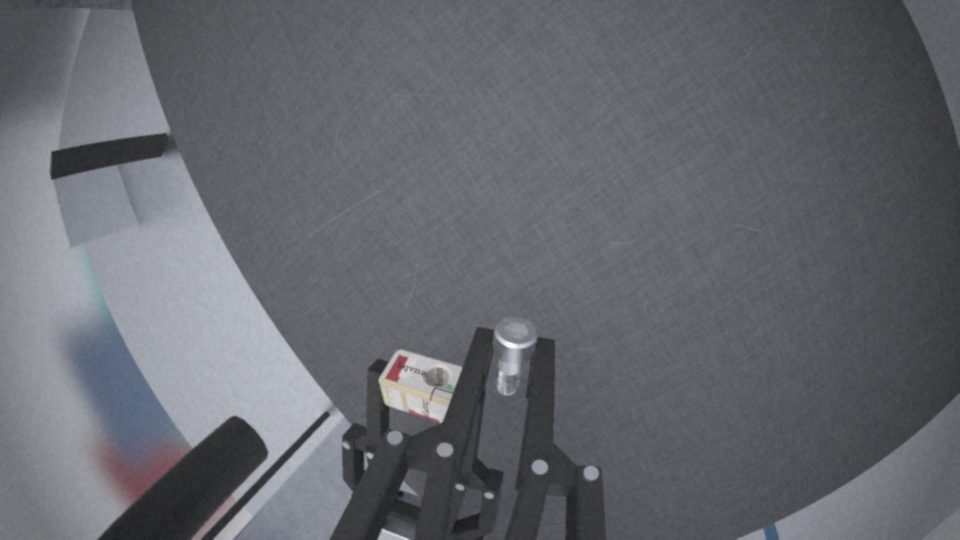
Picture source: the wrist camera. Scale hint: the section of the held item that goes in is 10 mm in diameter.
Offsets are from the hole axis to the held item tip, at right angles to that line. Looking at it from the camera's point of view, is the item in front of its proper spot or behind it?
front
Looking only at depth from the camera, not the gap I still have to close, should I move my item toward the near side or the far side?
Toward the far side.
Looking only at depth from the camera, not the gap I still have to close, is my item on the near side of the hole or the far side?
It's on the near side.
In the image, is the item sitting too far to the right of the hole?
Yes
